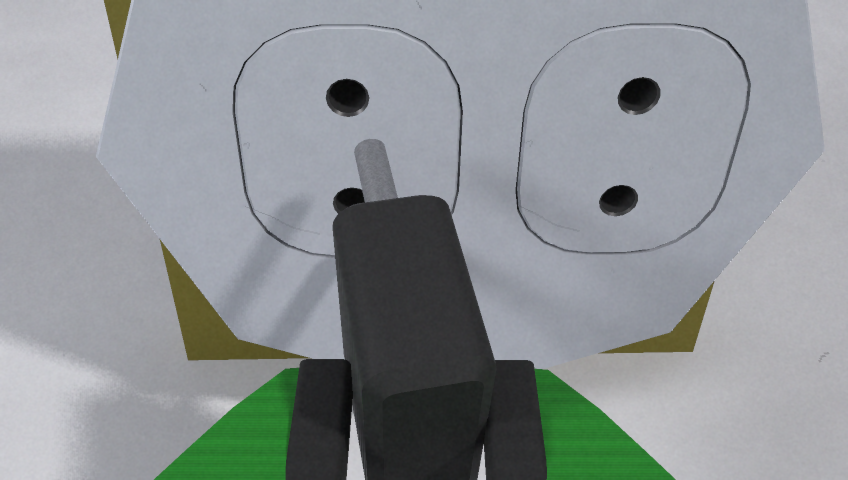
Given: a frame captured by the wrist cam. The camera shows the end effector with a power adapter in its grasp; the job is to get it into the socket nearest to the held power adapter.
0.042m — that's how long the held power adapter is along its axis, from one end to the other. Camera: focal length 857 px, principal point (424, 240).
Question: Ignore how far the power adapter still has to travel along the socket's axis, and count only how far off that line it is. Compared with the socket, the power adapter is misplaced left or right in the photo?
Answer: Right
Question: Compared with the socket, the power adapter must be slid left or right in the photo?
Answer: Left
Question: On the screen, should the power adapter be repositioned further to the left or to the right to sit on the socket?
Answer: It should be repositioned further to the left.
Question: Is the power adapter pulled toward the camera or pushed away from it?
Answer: pushed
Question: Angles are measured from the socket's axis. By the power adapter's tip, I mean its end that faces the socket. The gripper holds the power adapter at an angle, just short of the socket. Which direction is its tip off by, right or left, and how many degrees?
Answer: Left, 10.4 degrees
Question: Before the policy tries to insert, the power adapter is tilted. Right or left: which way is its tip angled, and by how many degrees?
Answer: Left, 10.4 degrees
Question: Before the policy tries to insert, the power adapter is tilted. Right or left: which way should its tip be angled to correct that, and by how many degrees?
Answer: Right, 10.4 degrees
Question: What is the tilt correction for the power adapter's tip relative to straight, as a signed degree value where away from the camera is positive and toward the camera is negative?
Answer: +10.6°
